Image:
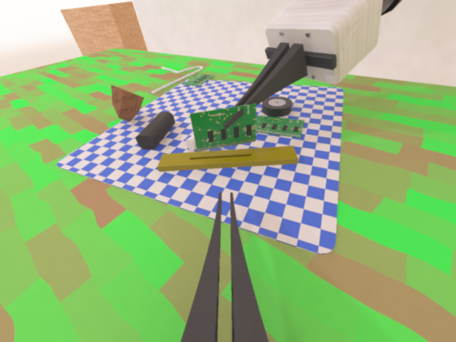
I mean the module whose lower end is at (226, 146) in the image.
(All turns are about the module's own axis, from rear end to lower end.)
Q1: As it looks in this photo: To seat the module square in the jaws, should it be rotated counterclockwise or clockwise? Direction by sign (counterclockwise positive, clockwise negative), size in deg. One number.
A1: 20
